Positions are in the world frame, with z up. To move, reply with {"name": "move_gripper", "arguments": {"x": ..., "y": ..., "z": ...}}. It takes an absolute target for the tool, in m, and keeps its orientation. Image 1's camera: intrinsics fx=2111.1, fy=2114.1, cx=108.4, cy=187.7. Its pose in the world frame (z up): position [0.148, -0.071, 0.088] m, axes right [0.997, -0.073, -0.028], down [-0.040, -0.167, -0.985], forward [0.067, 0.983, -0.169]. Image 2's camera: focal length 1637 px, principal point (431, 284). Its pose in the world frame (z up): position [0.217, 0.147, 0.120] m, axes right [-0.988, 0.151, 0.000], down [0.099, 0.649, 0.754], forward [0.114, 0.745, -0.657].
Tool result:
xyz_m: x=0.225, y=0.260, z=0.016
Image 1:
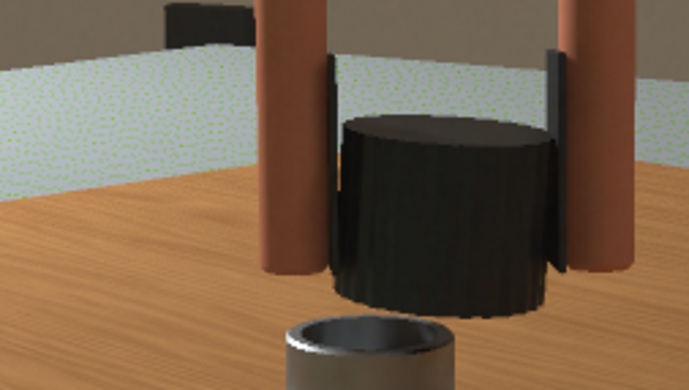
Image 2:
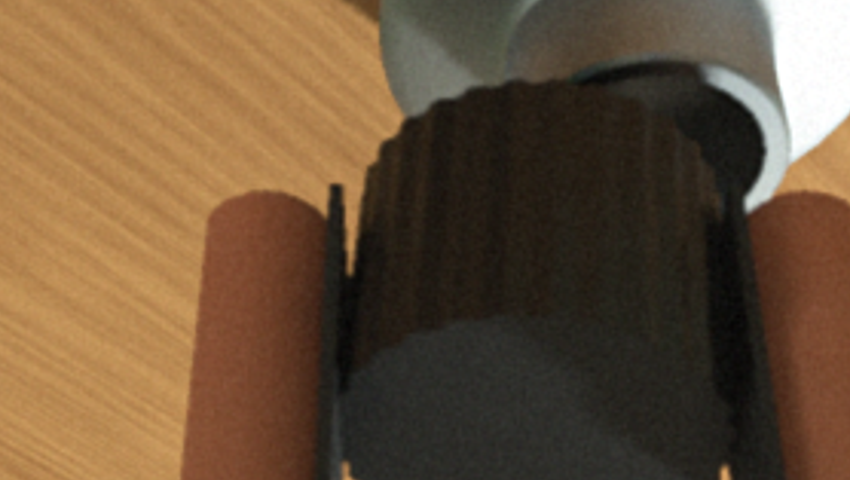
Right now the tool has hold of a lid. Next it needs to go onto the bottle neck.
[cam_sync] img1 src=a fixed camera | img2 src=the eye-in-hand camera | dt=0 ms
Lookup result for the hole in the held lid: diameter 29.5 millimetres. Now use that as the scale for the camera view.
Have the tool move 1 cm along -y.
{"name": "move_gripper", "arguments": {"x": 0.225, "y": 0.250, "z": 0.016}}
